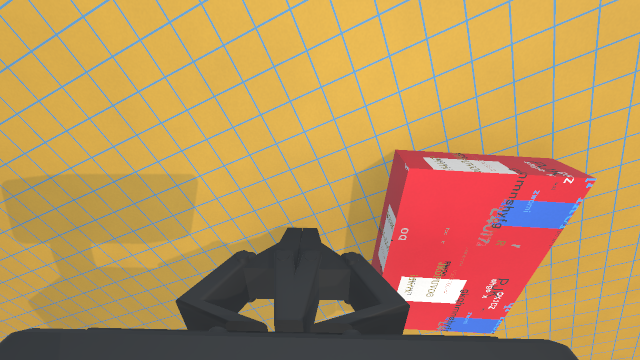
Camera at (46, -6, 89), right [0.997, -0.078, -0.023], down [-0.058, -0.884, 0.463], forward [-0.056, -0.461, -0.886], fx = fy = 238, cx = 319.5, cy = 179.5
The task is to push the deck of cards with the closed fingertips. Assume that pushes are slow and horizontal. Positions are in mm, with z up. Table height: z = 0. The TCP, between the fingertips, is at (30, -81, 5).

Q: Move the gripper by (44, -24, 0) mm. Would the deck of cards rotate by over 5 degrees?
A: Yes
